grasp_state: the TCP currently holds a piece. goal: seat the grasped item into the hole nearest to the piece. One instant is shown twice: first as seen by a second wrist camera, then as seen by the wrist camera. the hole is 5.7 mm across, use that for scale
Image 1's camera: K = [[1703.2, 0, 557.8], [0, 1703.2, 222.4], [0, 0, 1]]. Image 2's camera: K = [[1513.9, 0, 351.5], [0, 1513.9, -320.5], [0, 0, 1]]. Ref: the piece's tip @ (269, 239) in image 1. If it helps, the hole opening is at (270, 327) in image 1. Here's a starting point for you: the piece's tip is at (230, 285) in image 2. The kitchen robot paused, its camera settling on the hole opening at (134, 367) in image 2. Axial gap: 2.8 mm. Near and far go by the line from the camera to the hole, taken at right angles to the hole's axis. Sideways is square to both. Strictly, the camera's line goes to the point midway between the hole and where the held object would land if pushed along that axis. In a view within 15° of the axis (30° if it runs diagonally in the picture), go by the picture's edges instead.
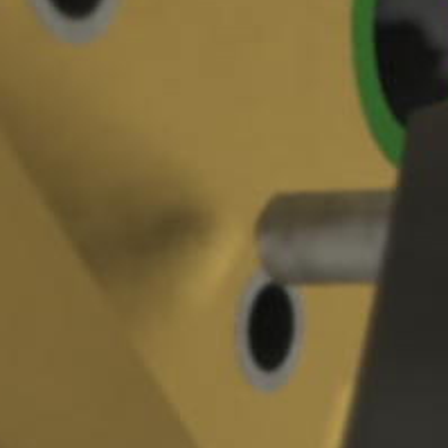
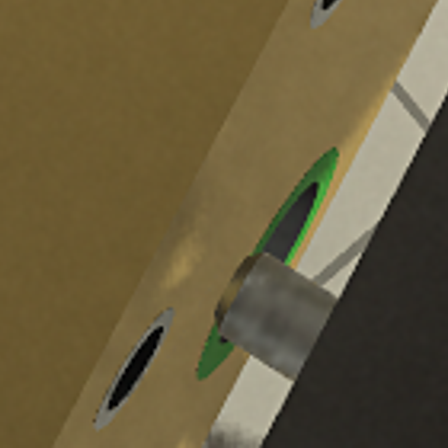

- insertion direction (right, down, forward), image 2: [-0.85, -0.45, 0.28]
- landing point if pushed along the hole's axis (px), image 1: (228, 238)
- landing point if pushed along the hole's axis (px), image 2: (193, 259)
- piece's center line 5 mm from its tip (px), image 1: (346, 237)
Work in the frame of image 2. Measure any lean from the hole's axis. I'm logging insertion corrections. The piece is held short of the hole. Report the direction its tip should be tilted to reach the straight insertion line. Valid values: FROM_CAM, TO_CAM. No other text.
FROM_CAM
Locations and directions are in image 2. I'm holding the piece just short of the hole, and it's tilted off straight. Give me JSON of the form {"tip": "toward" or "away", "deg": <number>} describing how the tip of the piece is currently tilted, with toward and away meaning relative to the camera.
{"tip": "toward", "deg": 4}
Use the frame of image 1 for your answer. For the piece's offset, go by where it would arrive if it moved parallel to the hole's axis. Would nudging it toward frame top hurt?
Yes
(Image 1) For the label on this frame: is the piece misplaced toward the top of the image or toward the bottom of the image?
Top
